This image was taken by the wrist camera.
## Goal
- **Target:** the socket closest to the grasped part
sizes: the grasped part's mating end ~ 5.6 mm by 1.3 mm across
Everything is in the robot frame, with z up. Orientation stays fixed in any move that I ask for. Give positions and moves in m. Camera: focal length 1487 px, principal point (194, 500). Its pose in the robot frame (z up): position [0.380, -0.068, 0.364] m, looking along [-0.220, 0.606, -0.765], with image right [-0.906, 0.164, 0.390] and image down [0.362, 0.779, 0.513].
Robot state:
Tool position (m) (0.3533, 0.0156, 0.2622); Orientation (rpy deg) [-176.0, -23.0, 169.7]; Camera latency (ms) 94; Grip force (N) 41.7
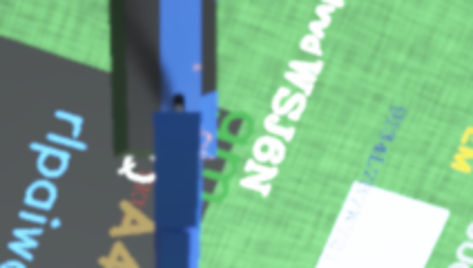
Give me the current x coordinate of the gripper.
0.3533 m
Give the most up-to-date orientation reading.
[-176.0, -23.0, 169.7]
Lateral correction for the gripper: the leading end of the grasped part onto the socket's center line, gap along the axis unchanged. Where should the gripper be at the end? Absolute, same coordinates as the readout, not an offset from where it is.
(0.3532, 0.0155, 0.2622)
